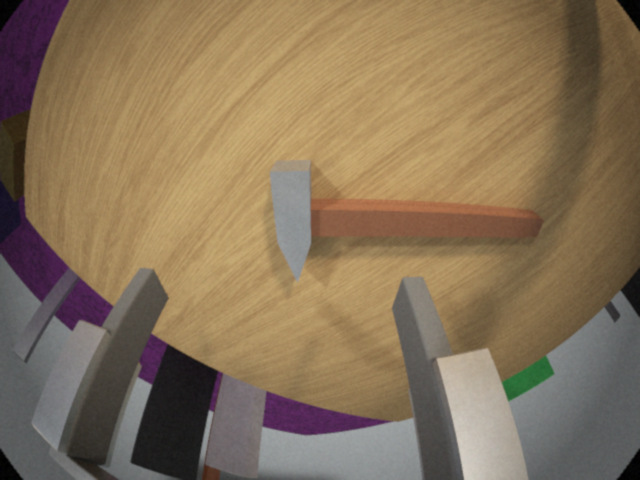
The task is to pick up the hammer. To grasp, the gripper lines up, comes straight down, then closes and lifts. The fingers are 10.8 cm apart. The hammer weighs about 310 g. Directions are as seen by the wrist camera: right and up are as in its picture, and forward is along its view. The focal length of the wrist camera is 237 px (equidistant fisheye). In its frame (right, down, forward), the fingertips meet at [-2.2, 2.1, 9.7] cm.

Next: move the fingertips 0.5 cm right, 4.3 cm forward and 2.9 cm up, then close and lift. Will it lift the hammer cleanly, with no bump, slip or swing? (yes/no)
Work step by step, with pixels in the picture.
Open fingertips: [209, 225] and [382, 227]
Their height above the table: 3.1 cm
Way in: clear.
Between the pads: nothing. They close 0.8 cm short of it.
Answer: no

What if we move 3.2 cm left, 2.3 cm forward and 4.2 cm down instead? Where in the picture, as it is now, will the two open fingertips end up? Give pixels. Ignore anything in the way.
[155, 336] and [321, 356]

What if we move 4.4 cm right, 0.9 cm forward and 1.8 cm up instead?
[250, 245] and [468, 247]

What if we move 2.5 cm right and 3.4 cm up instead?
[205, 208] and [446, 212]

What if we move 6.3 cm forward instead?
[215, 268] and [367, 272]

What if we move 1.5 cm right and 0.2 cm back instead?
[186, 285] and [429, 290]

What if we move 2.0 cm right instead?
[196, 285] and [435, 288]

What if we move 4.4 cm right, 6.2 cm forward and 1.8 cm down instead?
[273, 295] and [424, 294]

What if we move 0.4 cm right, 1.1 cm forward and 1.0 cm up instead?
[180, 260] and [397, 265]
